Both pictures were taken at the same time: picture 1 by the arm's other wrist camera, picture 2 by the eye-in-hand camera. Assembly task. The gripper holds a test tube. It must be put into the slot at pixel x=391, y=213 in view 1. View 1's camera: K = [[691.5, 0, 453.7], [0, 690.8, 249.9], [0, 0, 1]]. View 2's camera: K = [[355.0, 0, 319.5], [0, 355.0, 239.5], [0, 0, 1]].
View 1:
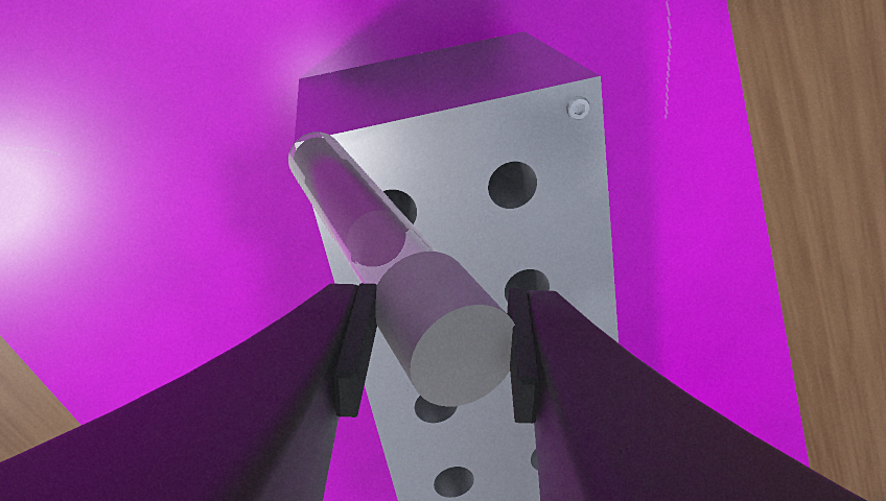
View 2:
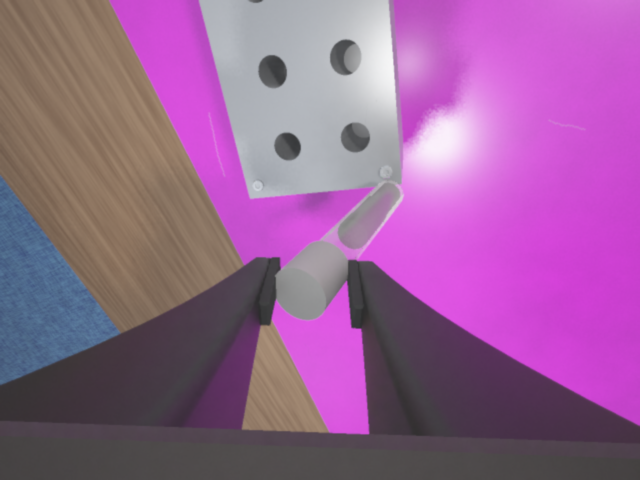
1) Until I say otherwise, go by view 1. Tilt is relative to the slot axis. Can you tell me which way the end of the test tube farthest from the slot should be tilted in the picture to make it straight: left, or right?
Left
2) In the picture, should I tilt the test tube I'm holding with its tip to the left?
No
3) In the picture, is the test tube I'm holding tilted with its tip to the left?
Yes
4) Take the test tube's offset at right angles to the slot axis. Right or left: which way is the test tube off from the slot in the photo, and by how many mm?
Left, 13.2 mm
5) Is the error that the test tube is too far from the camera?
No
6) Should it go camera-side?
No.
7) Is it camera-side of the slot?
Yes.
